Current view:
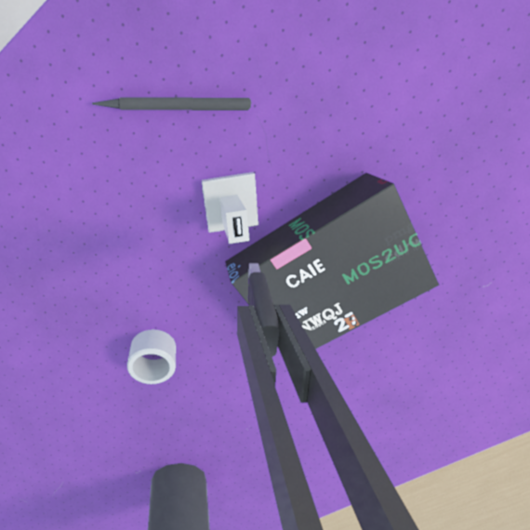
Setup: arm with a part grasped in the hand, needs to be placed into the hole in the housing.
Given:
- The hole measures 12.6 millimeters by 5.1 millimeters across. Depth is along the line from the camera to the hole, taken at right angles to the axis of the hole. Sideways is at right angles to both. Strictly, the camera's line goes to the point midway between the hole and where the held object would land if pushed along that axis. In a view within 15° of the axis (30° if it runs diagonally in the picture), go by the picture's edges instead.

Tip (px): [253, 273]
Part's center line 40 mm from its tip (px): [265, 329]
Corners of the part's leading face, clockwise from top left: [249, 263], [258, 263], [256, 283], [248, 282]
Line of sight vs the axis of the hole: 25.4°
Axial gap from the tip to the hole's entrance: 26.0 mm
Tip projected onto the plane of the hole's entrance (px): [243, 249]
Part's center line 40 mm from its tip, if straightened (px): [275, 327]

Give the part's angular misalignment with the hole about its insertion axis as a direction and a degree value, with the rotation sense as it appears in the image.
clockwise 6.8 deg

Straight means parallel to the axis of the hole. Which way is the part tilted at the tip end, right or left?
Right

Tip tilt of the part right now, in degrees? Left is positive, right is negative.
-5.3°

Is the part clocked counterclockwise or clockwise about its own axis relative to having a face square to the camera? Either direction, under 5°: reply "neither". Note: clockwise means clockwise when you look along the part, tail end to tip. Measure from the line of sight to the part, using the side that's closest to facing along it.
Clockwise

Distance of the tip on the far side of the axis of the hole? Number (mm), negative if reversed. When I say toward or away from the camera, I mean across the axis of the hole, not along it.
15.2
